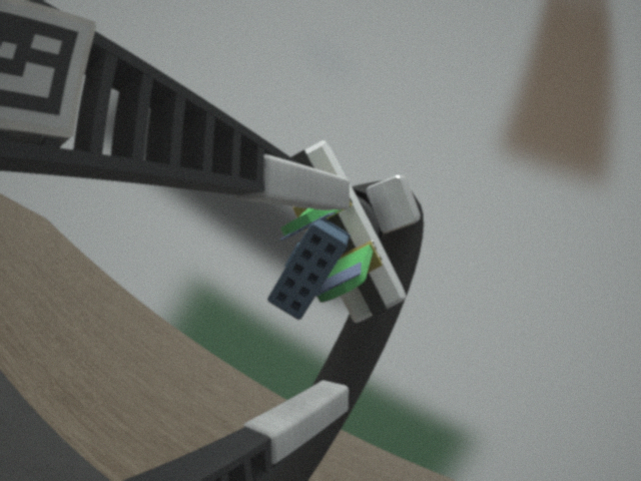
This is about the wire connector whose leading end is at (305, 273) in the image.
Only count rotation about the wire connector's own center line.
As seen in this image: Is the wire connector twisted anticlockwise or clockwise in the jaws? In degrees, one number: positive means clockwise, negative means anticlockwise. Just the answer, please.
-31
